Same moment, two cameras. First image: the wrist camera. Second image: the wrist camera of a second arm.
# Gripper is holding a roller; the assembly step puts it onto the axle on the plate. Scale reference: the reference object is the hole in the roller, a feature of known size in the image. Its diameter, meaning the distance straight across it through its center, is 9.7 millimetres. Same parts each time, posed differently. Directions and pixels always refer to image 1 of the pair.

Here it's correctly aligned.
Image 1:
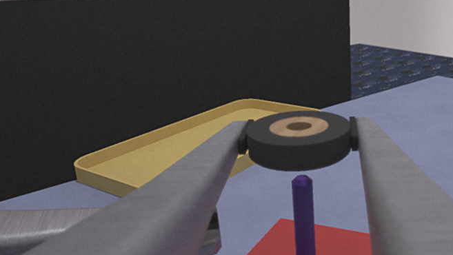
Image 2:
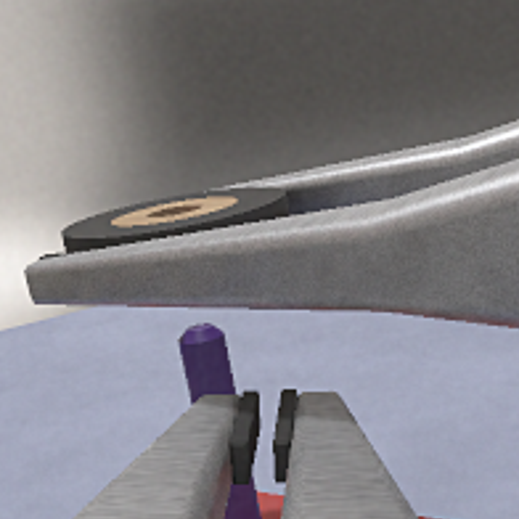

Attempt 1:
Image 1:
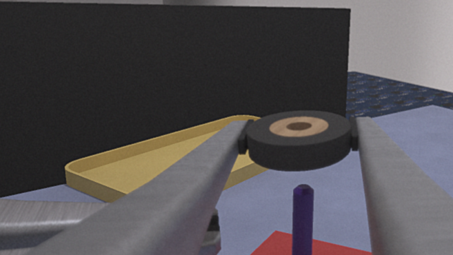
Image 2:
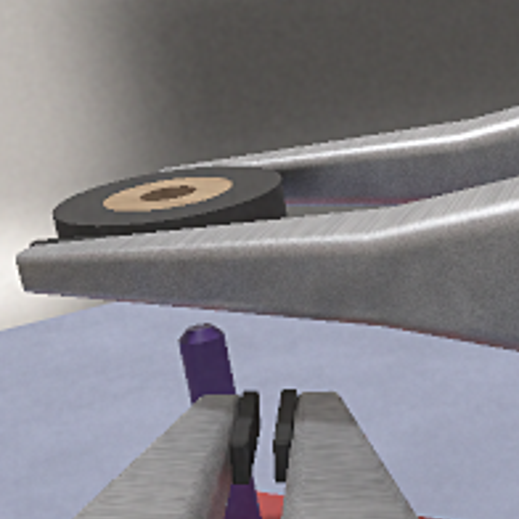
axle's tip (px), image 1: [303, 186]
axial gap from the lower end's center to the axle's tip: 14.5 mm

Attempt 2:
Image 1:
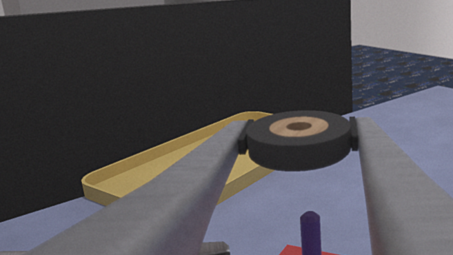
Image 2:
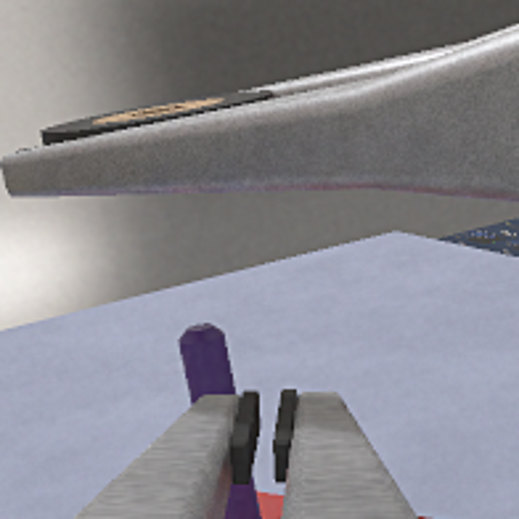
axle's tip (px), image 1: [309, 213]
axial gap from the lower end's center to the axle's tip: 28.1 mm

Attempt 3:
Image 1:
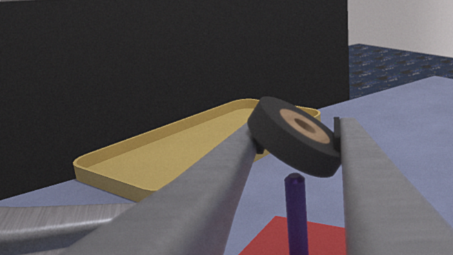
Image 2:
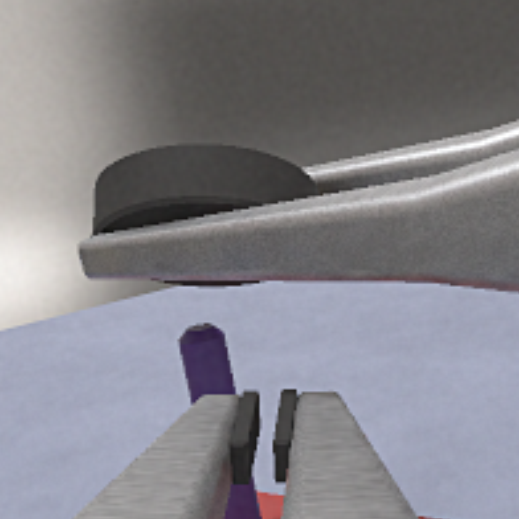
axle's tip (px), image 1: [294, 175]
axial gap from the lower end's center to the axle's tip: 13.9 mm

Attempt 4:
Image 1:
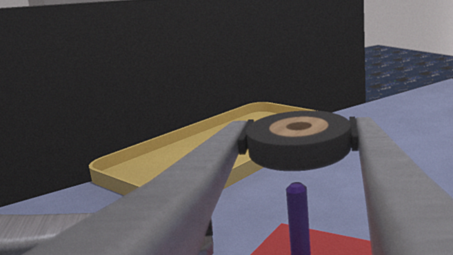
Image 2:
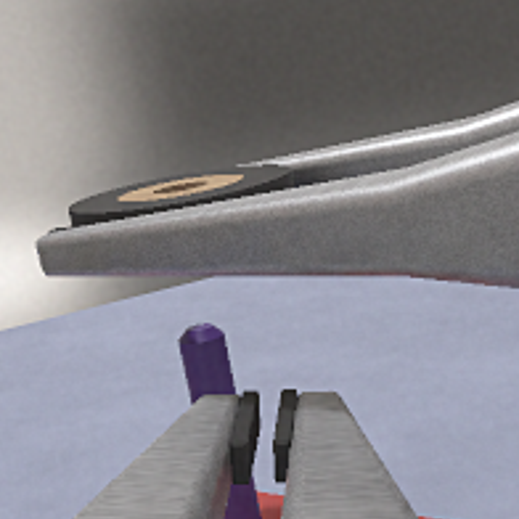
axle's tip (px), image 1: [296, 184]
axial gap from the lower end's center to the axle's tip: 14.5 mm

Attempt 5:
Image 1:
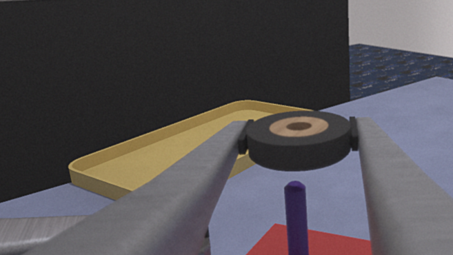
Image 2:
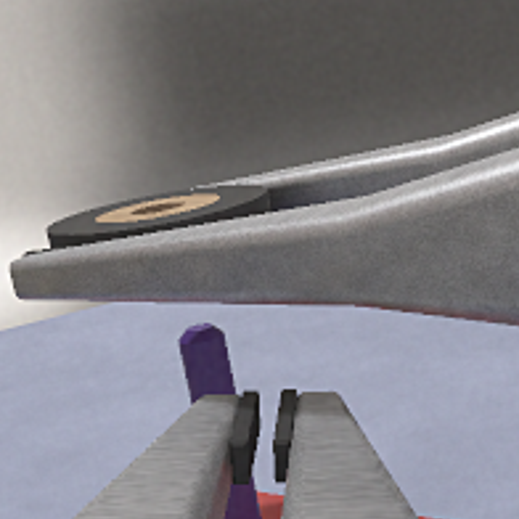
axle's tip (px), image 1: [294, 183]
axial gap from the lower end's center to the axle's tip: 11.4 mm
